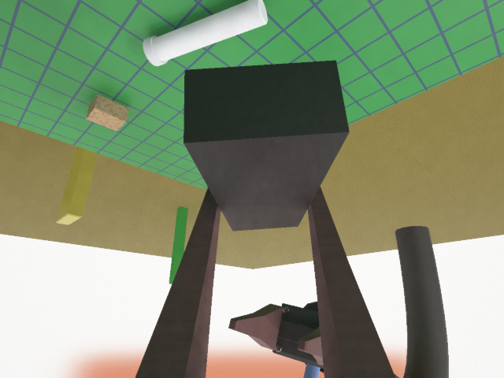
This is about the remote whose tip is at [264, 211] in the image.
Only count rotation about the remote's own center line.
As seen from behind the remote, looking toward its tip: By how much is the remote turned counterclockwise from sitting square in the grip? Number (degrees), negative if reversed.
4
